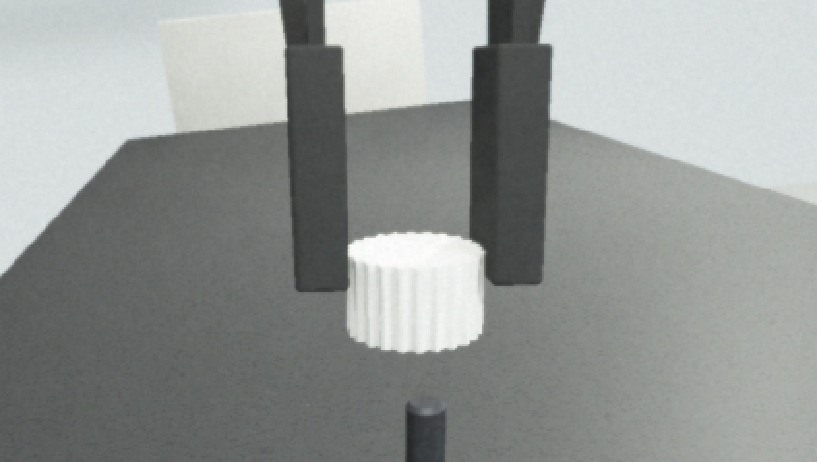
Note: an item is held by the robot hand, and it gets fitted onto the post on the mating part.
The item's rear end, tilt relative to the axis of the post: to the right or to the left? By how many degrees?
0°

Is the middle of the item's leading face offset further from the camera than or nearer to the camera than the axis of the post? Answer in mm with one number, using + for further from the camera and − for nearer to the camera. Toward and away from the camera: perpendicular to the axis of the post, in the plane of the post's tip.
+7.3

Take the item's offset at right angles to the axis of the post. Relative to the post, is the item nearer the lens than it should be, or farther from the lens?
Farther

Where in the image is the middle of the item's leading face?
[414, 328]

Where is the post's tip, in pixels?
[425, 401]

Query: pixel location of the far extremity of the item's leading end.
[415, 309]

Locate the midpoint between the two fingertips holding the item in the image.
[413, 274]

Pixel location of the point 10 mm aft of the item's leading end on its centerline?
[415, 270]

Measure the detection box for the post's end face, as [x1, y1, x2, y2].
[409, 395, 441, 408]

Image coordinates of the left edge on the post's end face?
[409, 401]

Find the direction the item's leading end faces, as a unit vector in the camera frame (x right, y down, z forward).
[0.00, 0.91, 0.42]

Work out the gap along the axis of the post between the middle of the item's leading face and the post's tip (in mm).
10.1

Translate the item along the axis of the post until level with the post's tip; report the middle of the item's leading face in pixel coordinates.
[414, 384]
